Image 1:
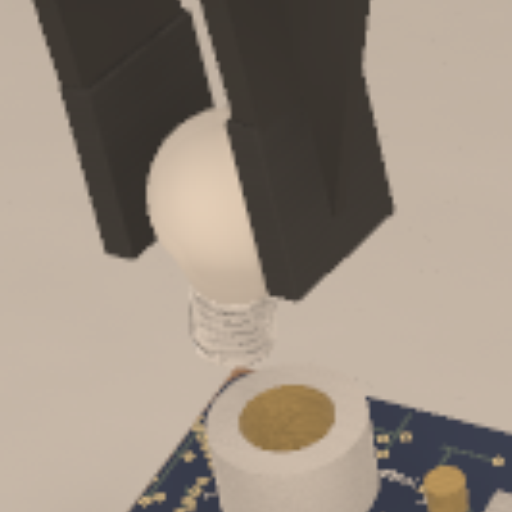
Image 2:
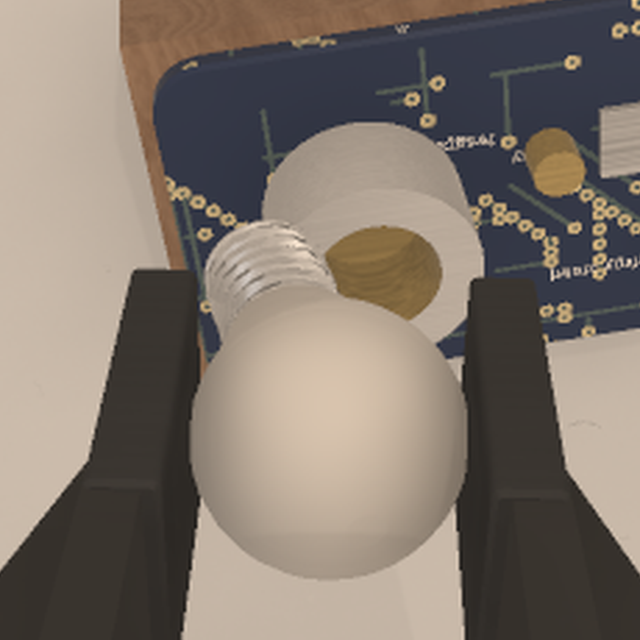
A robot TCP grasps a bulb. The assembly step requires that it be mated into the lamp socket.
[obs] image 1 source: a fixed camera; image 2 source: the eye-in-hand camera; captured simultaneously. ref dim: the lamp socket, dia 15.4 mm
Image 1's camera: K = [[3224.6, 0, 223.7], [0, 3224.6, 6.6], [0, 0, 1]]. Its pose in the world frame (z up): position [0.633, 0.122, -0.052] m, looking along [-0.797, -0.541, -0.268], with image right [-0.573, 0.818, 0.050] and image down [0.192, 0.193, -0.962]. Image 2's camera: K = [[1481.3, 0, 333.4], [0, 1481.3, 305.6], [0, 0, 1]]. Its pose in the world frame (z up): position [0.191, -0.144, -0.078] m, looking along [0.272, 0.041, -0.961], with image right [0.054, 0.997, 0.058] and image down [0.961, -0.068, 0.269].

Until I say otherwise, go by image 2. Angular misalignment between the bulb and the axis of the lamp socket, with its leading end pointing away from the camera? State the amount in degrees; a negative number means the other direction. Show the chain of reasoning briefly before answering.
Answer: If it were straight, the bulb would be seen about 36° from end-on
It's seen about 35° from end-on
Its back end leans 36 - 35 = 1° closer to the camera, so its leading end points farther from the camera
Answer: 1

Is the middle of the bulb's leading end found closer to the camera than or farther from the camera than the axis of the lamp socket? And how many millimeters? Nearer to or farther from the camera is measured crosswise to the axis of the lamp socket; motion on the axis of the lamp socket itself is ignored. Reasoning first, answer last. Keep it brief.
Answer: Image 2: leading end at x=262, y=269, lamp socket at x=378, y=279
Image 1: leading end at x=233, y=340, lamp socket at x=287, y=418
Let g be the gap along the axis, d the offset away from image 2's camera, and s the offset to the right in image 2
s ≈ -13.1 mm
In image 2 it looks -3.9 mm out along the axis: 0.61 g + 0.79 d + 0.05 s = -3.9
In image 1 it looks 13.6 mm out along the axis: 0.75 g - 0.56 d - 0.37 s = 13.6
Solving: g = 5.5 mm, d = -8.3 mm
Answer: 8.3 mm closer

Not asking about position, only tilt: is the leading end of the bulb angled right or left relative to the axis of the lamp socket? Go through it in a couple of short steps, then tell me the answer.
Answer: Leading end at x=262, y=269
30 mm back along its center line: x=328, y=434
If it were straight, that would be at x=284, y=451
The difference has a component of 46.2 px right
At about 10.3 px/mm, that's 46.2 / 10.3 = 4.5 mm
Its back end leans asin(4.5 / 30) = 9° that way, so its leading end points left
Answer: left

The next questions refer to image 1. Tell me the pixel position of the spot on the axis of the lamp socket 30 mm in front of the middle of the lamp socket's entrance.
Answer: x=261, y=271

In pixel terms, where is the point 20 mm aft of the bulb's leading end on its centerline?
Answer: x=234, y=245

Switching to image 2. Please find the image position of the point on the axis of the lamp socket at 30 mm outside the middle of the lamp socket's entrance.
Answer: x=416, y=450

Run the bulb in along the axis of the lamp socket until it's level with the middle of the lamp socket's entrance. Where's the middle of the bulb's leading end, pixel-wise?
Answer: x=258, y=241

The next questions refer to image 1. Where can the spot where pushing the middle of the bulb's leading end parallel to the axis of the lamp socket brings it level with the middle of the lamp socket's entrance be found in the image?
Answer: x=237, y=365
